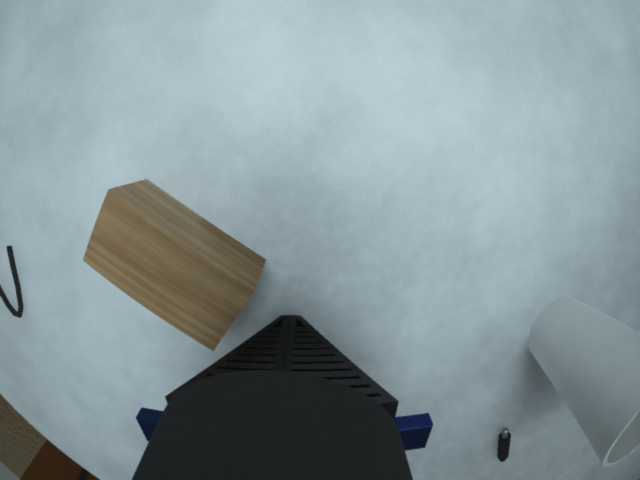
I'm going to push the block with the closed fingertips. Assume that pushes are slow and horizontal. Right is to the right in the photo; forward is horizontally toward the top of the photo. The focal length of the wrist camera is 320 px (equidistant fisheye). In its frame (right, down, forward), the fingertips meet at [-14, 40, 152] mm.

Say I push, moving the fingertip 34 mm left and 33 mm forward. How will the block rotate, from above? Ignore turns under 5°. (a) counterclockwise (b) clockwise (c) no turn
a

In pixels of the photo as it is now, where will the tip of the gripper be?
[215, 259]

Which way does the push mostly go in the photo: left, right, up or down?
left

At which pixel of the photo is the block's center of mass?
[174, 260]
